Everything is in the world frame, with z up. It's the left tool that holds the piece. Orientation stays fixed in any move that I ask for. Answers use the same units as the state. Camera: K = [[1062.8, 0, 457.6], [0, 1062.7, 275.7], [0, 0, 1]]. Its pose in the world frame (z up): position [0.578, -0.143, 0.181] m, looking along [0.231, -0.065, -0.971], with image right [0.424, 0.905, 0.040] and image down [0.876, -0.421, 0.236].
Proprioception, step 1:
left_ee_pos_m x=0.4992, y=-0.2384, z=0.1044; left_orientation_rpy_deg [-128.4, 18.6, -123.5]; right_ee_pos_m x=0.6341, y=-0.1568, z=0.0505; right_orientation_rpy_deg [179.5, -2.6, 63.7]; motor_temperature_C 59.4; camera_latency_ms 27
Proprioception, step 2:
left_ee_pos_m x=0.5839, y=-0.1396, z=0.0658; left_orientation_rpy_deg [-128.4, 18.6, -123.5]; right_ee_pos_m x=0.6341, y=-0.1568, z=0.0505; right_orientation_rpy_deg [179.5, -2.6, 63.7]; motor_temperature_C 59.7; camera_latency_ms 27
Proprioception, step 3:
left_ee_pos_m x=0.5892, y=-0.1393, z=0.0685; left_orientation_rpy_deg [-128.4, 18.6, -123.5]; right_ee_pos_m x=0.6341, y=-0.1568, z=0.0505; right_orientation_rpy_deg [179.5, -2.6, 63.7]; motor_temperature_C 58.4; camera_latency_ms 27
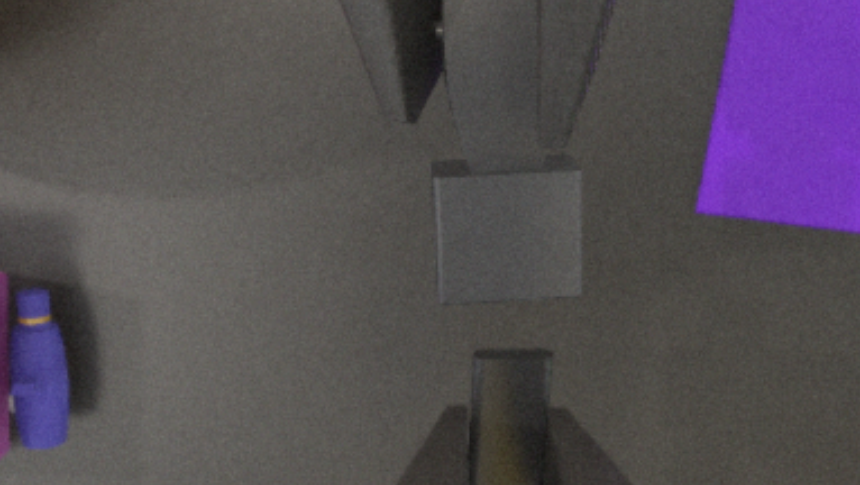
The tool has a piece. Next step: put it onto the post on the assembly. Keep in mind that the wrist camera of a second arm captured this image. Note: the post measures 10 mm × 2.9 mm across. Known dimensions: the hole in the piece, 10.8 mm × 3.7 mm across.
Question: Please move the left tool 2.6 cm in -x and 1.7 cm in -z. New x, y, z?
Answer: x=0.5632, y=-0.1393, z=0.0515
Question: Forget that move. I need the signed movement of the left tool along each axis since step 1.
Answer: x=0.0900, y=0.0991, z=-0.0359
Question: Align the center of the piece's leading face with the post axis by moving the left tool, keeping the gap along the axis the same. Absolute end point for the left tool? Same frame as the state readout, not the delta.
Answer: x=0.5890, y=-0.1367, z=0.0597
